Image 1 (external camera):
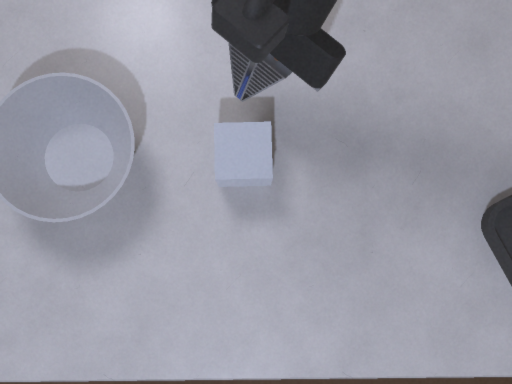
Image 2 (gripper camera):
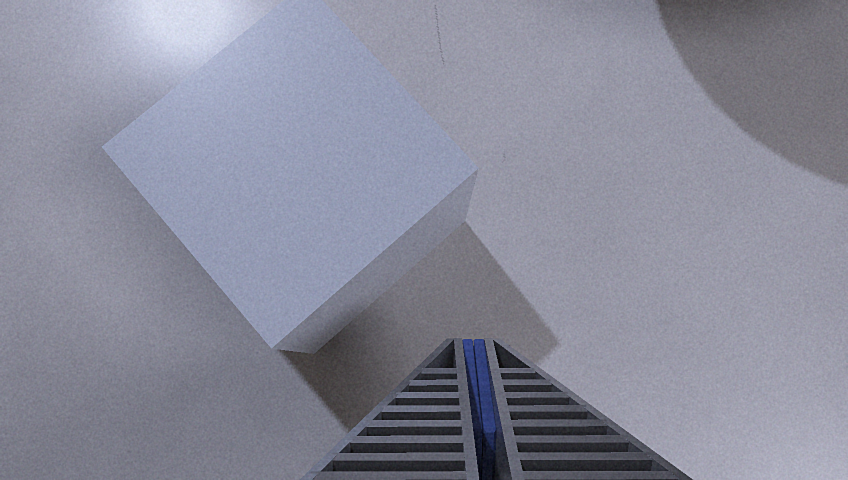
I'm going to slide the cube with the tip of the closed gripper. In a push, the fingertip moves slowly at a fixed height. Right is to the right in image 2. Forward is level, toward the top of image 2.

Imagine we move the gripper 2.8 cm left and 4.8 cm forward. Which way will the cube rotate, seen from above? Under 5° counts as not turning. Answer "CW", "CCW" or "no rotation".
CCW

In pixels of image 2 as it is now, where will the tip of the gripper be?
(350, 157)

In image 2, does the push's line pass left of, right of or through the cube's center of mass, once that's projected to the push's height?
Right of it
